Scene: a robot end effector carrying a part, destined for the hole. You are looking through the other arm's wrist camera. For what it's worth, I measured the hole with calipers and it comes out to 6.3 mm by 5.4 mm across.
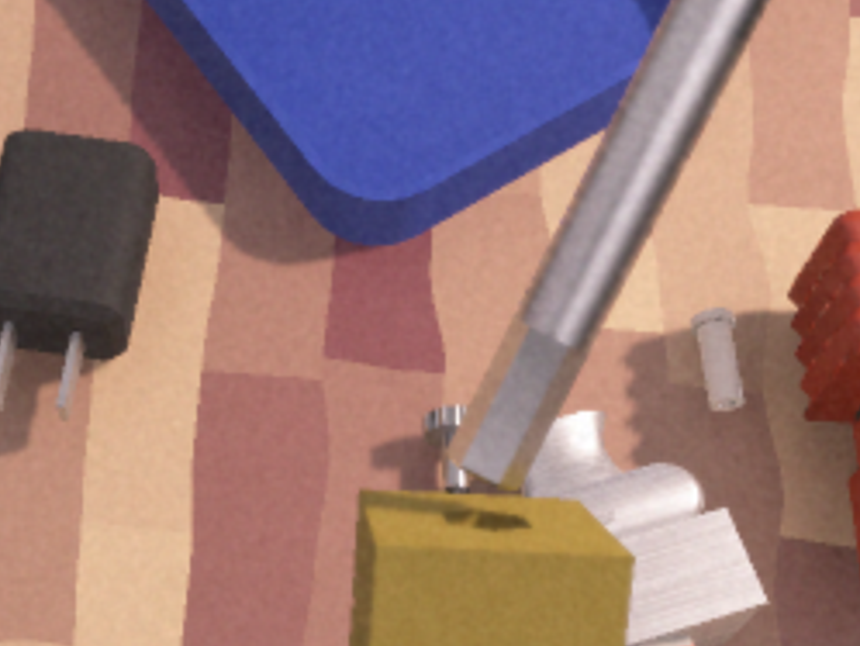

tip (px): (480, 475)
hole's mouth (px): (485, 520)
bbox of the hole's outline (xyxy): [441, 509, 531, 530]
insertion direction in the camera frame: [-0.06, 0.97, 0.23]
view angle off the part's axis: 81.3°
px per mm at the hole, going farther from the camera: 3.4
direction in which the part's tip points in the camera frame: [-0.43, 0.88, 0.23]
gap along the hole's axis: 2.4 mm
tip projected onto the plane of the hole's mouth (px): (477, 511)
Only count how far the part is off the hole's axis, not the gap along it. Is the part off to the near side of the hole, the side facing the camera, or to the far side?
far
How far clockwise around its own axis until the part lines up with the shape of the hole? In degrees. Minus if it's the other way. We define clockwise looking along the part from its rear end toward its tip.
16.0
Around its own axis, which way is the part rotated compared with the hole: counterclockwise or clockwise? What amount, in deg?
16.0° counterclockwise
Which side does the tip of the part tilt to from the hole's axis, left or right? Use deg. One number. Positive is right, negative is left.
-21.9
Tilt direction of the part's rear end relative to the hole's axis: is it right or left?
right
